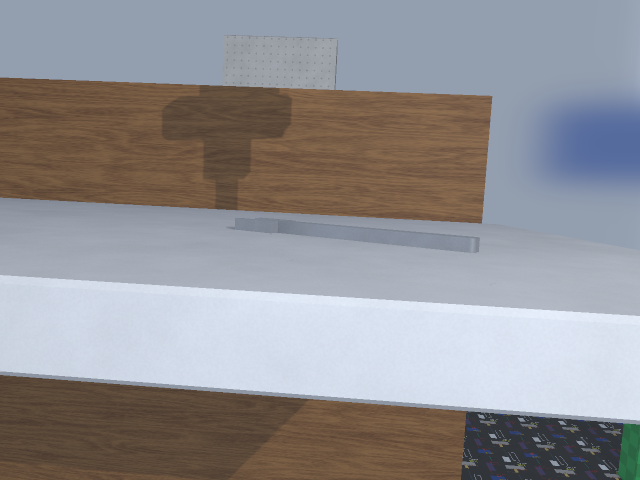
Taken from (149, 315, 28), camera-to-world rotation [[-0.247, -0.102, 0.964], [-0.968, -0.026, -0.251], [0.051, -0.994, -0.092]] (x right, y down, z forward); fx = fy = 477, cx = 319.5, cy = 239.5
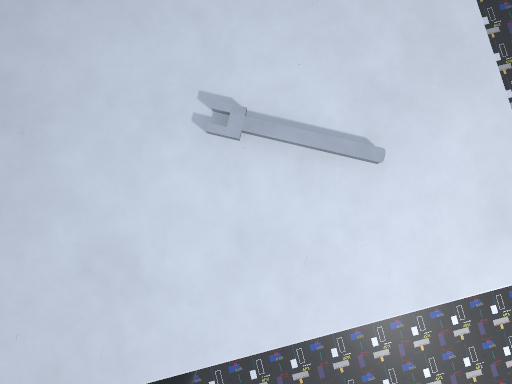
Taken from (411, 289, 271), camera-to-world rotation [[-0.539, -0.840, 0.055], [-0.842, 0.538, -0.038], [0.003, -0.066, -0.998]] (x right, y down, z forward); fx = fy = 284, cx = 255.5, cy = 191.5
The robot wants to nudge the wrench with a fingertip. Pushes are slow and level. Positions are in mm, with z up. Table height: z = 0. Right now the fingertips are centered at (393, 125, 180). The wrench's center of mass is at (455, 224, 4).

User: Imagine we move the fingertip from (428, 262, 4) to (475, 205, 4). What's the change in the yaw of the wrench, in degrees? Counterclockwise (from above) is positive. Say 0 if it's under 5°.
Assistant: -25
